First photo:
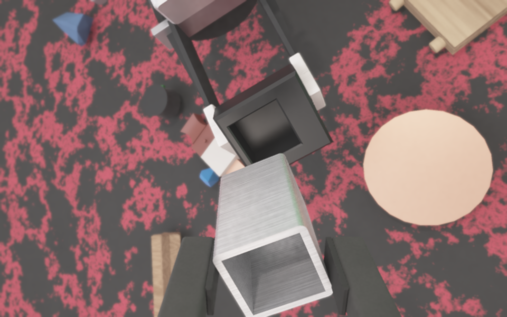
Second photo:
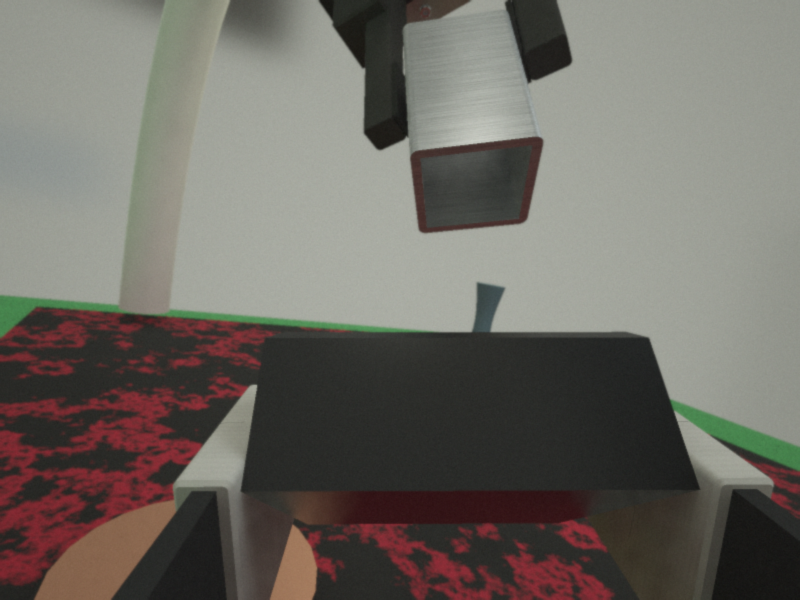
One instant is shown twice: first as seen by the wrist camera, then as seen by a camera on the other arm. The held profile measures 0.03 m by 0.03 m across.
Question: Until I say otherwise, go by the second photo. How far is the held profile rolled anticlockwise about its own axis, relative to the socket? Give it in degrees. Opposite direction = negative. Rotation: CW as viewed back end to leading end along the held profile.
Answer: -8
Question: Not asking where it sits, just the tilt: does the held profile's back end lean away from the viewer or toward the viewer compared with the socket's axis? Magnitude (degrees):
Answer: Toward, 1°
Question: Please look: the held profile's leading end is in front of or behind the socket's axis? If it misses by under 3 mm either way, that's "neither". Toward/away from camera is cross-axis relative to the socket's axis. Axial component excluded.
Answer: Behind
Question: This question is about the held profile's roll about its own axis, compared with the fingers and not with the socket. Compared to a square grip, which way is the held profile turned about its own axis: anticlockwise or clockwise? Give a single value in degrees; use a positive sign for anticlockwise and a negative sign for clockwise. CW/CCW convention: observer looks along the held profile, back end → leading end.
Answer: 23
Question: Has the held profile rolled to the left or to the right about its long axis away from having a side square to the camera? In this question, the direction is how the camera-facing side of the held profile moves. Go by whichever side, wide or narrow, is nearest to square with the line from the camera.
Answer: Right
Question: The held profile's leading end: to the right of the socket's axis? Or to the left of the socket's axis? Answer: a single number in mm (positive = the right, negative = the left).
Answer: 5.5
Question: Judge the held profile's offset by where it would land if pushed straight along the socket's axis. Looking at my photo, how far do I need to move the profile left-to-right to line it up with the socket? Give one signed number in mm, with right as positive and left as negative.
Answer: -5.5 mm
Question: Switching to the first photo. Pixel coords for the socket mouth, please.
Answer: [265, 135]
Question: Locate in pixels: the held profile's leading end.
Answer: [263, 192]
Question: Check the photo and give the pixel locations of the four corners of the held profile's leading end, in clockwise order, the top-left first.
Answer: [219, 177], [283, 151], [306, 206], [246, 229]
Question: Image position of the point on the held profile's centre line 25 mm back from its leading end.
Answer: [268, 225]
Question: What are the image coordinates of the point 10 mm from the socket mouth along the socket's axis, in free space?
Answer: [266, 142]
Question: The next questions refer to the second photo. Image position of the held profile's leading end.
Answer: [473, 191]
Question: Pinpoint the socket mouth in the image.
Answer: [470, 385]
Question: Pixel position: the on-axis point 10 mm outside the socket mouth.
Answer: [465, 337]
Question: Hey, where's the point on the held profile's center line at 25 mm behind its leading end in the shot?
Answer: [463, 124]
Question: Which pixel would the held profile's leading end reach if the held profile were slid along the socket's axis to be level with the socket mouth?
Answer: [501, 390]
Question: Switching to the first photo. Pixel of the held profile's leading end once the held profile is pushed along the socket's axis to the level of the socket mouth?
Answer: [258, 144]
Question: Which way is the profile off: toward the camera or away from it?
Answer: Away from the camera, 4.8 mm.
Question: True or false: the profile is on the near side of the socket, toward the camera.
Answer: False
